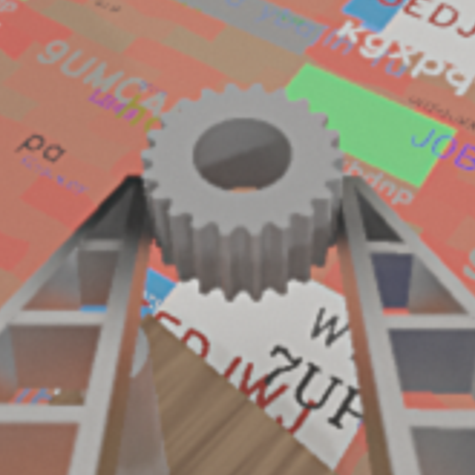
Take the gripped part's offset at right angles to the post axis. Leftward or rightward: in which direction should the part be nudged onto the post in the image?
Leftward
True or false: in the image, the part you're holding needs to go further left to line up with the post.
True
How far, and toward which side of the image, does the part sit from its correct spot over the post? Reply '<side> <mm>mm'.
right 24mm
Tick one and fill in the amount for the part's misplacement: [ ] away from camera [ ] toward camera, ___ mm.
Away from camera, 18 mm
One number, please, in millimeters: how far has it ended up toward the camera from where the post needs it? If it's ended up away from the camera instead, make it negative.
-18 mm
